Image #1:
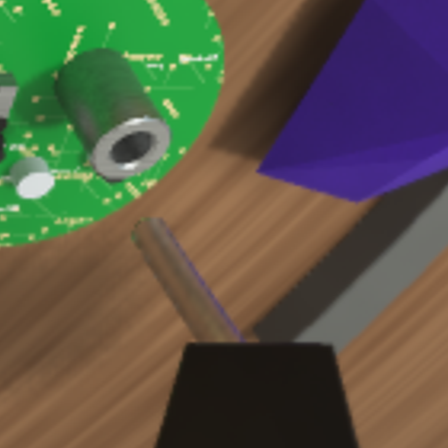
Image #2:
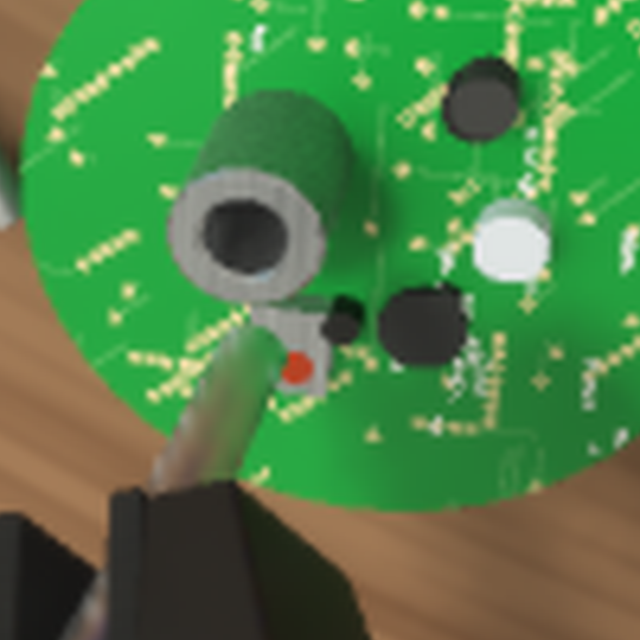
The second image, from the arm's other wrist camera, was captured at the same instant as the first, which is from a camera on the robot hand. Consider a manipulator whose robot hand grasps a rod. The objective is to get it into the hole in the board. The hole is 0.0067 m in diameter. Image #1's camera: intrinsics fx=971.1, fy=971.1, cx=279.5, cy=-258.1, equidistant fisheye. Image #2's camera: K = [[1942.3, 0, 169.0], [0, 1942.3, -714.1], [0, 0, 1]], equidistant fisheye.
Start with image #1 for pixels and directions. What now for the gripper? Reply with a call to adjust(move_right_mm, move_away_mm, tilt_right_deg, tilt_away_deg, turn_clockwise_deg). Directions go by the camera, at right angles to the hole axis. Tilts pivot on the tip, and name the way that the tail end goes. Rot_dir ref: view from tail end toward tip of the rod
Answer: adjust(3.8, -1.0, -2, 2, 0)
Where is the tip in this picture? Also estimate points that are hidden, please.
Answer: [145, 226]
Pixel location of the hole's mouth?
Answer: [132, 150]
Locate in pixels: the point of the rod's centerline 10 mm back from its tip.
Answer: [179, 280]
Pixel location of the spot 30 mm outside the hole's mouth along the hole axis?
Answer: [233, 313]
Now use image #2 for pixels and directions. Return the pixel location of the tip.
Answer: [254, 349]
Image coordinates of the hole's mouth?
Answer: [244, 241]
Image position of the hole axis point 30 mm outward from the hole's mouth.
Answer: [151, 455]
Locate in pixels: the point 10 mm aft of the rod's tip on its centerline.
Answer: [219, 421]
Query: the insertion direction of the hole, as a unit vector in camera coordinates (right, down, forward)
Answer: [0.23, -0.01, 0.97]
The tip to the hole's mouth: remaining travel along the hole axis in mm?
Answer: 11.6 mm
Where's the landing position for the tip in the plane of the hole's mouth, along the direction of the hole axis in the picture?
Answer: [283, 272]
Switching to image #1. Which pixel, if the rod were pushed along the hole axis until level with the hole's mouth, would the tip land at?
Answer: [111, 166]
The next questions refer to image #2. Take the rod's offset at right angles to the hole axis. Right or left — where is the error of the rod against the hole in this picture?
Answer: Right
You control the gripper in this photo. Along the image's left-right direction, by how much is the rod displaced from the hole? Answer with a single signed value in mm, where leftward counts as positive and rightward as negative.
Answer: -3.7 mm
